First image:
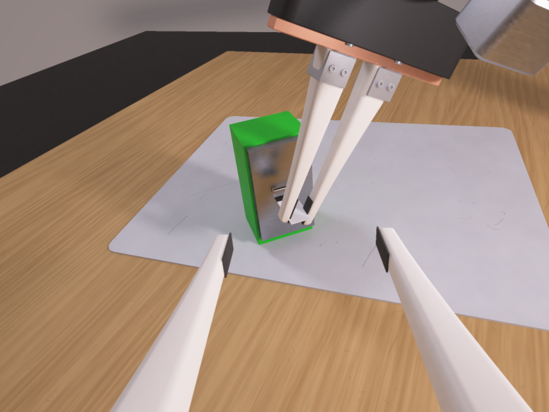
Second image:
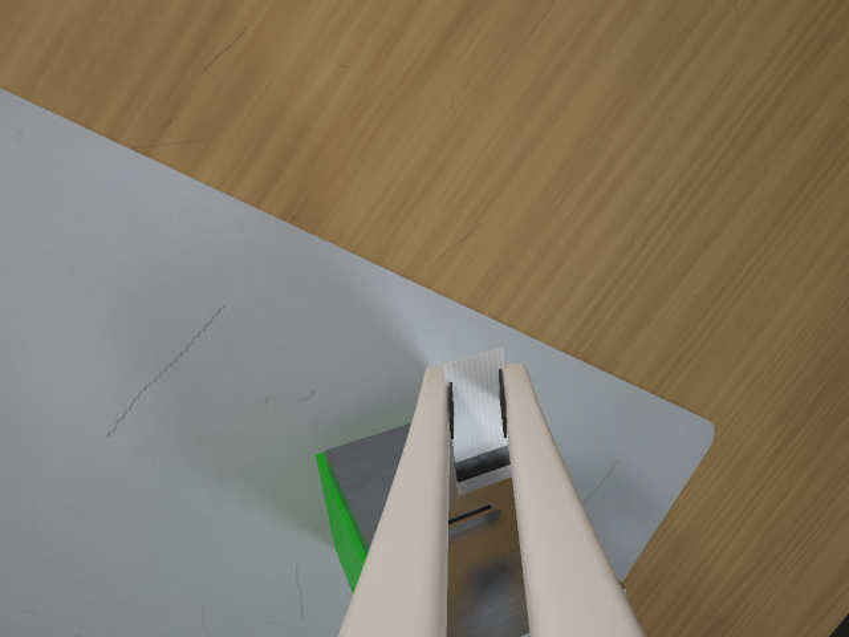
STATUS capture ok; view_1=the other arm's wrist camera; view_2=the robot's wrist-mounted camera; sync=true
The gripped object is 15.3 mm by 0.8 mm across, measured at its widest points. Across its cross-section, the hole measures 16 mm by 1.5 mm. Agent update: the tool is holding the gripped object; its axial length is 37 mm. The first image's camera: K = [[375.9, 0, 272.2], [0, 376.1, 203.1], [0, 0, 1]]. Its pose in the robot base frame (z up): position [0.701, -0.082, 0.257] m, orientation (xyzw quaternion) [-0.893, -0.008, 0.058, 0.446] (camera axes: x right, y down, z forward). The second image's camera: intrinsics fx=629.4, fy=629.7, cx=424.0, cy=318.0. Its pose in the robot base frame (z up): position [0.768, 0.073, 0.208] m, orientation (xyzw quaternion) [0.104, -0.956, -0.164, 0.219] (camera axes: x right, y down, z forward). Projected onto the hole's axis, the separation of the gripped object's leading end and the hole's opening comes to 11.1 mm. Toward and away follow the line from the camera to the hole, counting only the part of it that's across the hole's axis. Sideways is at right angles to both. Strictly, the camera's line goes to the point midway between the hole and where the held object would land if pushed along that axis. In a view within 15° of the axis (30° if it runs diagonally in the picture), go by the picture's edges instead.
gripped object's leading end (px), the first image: [282, 192]
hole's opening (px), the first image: [283, 187]
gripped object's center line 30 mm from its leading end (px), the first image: [297, 215]
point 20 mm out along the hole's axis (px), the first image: [292, 201]
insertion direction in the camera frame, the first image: [-0.33, -0.54, 0.78]
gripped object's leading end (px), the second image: [486, 484]
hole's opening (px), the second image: [464, 515]
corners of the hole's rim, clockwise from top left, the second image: [436, 524], [490, 503], [493, 506], [438, 527]
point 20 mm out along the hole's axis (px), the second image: [459, 454]
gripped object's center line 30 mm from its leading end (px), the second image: [476, 383]
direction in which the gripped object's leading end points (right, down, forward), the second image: [0.12, 0.90, 0.41]
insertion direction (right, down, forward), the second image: [0.10, 0.90, 0.42]
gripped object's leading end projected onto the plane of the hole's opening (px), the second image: [488, 518]
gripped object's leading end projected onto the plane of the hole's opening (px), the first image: [277, 185]
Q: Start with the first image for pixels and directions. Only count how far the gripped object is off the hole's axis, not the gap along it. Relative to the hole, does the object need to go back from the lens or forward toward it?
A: Back from the lens, 6 mm.
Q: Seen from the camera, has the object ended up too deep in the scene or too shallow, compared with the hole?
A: Too shallow
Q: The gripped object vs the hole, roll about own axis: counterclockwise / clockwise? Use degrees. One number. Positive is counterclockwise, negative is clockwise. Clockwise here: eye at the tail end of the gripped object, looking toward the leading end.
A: -2
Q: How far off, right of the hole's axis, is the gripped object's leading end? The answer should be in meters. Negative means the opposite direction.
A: -0.003
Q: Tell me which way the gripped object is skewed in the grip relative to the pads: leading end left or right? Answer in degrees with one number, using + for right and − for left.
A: -2
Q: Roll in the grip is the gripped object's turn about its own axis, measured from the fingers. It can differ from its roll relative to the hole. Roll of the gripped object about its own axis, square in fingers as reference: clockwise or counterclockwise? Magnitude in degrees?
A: counterclockwise, 24°
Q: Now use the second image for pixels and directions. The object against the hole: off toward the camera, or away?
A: toward the camera
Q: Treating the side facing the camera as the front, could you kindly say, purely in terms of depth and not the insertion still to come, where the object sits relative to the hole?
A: In front of it
